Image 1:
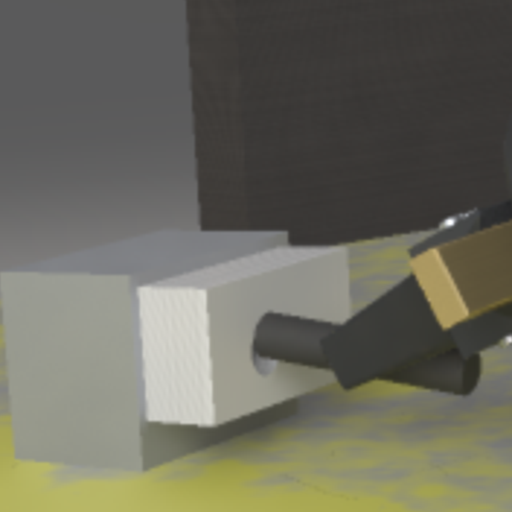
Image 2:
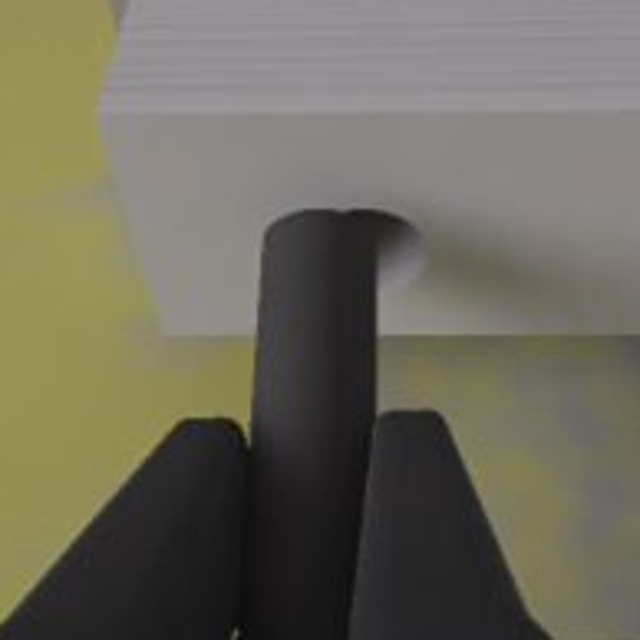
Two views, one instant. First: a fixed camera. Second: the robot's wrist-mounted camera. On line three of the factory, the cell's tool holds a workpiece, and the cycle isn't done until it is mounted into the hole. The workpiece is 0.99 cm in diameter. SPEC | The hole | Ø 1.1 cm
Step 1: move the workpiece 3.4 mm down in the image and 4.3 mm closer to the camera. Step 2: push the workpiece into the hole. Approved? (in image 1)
Not yet. That move goes the wrong way. Tilt the workpiece's tail end 7° up in the image and 4° closer to the camera, pivoting on its leading end. Shift the workpiece 3.4 mm down in the image and 4.3 mm farther from the camera. Then guide it straight in.
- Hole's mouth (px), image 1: (265, 350)
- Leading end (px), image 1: (264, 334)
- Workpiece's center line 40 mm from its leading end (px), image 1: (434, 365)
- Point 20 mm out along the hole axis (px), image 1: (346, 354)
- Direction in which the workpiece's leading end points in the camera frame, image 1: [-0.78, -0.20, 0.60]
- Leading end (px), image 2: (320, 237)
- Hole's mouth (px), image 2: (367, 250)
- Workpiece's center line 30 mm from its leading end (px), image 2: (308, 577)
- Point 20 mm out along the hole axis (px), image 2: (349, 441)
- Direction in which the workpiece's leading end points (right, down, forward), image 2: [-0.03, -0.81, 0.58]
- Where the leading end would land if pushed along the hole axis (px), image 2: (323, 218)
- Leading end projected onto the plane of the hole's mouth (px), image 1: (255, 333)
